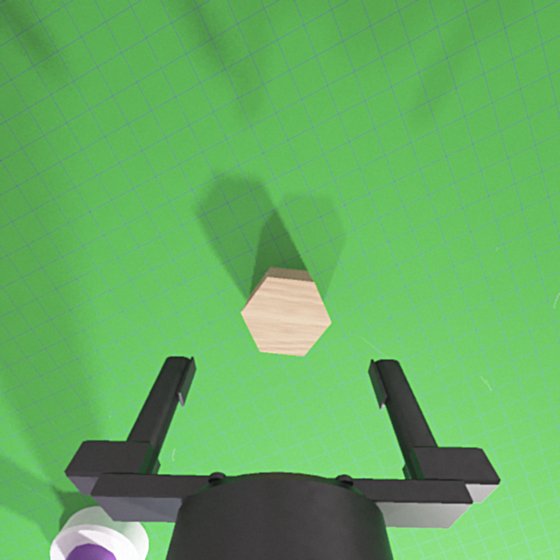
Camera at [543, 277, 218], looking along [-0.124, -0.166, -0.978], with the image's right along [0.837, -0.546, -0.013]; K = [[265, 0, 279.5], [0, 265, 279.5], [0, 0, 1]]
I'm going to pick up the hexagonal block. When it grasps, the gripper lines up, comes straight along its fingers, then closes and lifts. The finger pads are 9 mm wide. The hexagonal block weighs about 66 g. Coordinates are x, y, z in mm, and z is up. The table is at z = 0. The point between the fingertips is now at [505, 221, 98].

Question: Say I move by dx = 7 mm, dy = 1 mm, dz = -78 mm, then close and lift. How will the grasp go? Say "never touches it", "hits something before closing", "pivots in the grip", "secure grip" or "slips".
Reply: secure grip
